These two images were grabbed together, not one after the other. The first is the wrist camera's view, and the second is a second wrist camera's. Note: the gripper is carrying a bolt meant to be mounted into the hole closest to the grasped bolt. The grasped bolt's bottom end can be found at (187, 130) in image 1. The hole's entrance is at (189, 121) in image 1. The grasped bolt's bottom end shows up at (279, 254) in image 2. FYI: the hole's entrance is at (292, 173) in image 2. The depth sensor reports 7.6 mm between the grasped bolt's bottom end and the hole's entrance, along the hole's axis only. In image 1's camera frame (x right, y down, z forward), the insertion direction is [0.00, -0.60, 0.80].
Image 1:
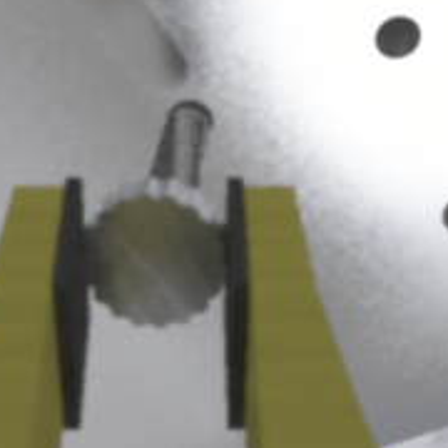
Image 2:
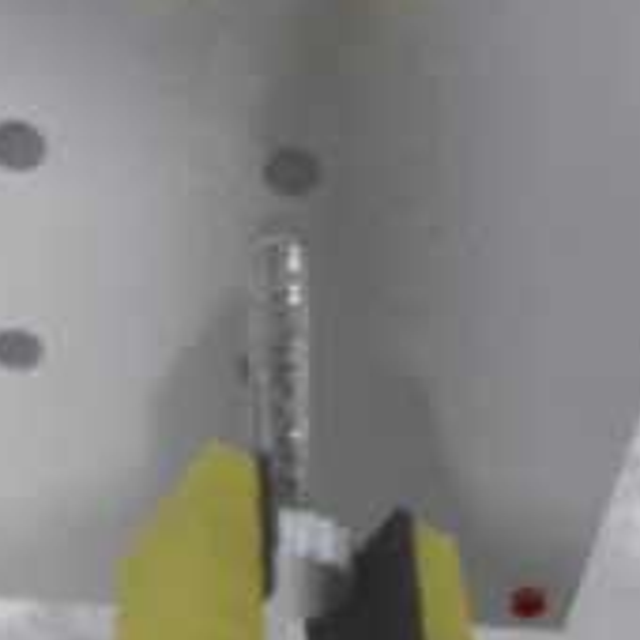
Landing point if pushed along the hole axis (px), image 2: (278, 197)
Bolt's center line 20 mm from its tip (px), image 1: (168, 202)
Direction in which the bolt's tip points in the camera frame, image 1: [0.09, -0.45, 0.89]
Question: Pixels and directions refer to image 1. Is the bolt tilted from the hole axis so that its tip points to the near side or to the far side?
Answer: Far side
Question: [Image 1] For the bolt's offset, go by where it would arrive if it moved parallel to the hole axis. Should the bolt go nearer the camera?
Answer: No
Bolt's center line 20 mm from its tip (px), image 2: (279, 448)
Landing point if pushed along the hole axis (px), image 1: (187, 97)
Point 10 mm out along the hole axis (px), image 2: (294, 248)
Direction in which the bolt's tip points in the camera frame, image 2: [-0.03, -0.90, 0.44]
